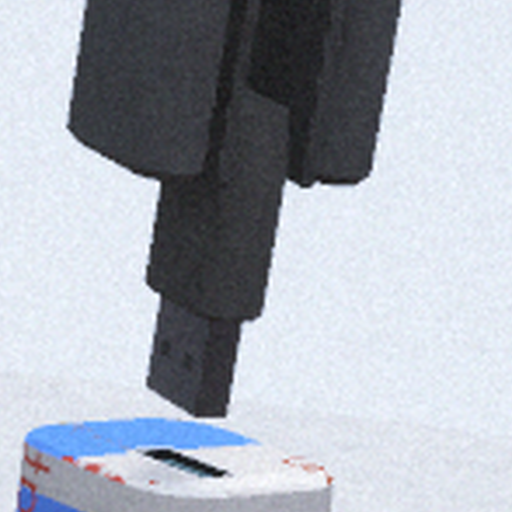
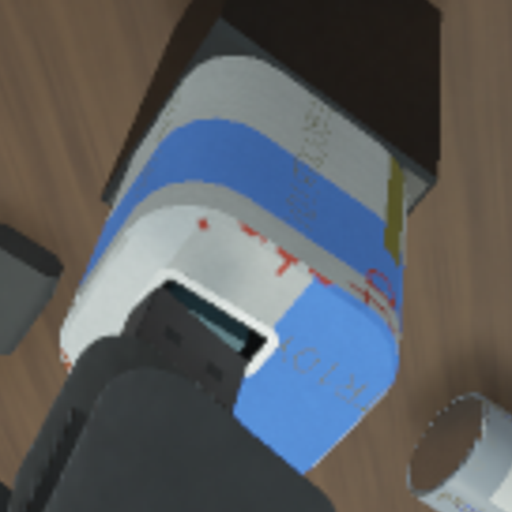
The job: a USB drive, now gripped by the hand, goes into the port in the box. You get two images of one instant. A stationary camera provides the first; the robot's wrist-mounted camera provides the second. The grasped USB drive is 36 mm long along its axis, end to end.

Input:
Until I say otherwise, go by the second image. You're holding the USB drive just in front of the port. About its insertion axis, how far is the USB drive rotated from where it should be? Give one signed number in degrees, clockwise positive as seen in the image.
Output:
+9°

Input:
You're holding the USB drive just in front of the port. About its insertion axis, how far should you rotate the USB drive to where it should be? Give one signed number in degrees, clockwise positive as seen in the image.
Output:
-9°

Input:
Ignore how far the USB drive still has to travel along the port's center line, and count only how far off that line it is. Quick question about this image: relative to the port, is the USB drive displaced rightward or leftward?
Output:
It's displaced leftward.

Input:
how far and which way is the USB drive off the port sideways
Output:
1.3 mm left

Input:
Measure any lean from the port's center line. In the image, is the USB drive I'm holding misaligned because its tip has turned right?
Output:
Yes

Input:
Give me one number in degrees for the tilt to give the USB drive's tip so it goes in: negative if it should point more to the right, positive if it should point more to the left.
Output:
+4°

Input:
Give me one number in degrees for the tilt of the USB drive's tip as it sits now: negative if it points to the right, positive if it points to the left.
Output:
-4°

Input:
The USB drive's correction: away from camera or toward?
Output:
Away from the camera.
